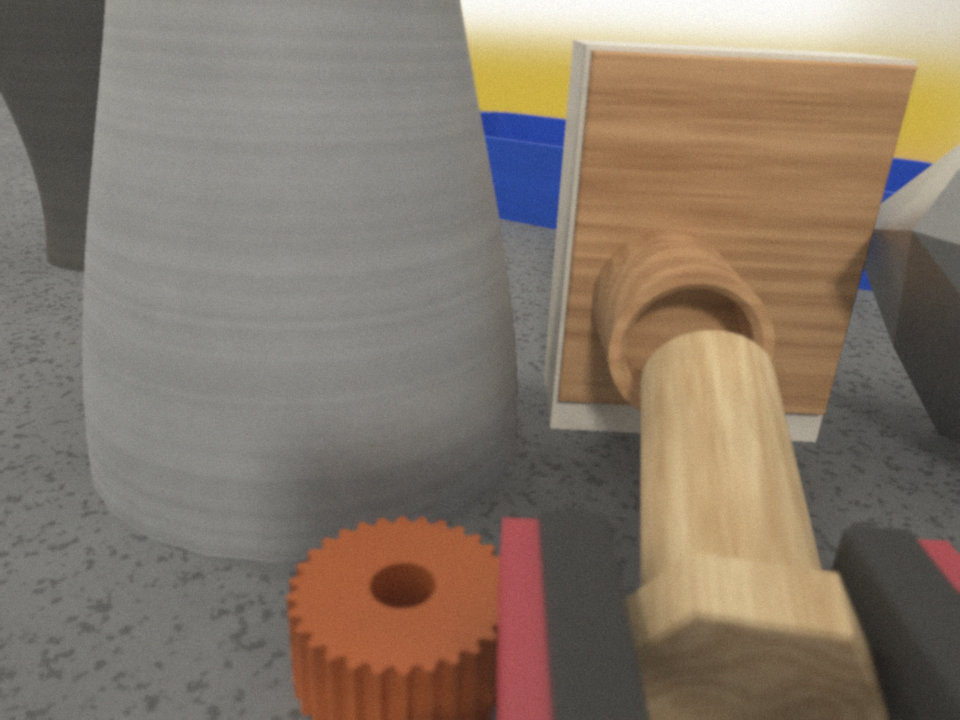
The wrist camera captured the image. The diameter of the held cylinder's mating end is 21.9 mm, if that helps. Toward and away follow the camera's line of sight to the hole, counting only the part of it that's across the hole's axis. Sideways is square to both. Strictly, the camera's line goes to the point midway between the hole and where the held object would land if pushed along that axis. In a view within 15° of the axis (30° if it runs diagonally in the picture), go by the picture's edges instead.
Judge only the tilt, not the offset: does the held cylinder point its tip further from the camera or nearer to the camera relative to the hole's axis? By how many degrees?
nearer, 6°
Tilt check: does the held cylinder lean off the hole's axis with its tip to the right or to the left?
right
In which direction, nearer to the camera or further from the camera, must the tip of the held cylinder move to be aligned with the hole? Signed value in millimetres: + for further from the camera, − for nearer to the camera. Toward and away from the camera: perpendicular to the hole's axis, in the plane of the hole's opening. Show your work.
Tip at (706, 378), hole at (691, 351)
Gap along the axis ≈ 9.5 mm
Pushed straight in, it lands at (693, 355)
Its miss has a component of 5.1 px further from the camera
Scale that way ≈ 4.9 px/mm
Offset = 5.1 / 4.9 = 1.0 mm
Final answer: -1.0
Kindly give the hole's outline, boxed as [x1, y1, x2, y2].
[627, 291, 755, 407]
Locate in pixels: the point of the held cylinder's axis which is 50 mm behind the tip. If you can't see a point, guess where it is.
(735, 634)
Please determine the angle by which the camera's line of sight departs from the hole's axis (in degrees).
27°
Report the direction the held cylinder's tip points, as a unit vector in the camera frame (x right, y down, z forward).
[0.17, -0.59, 0.79]
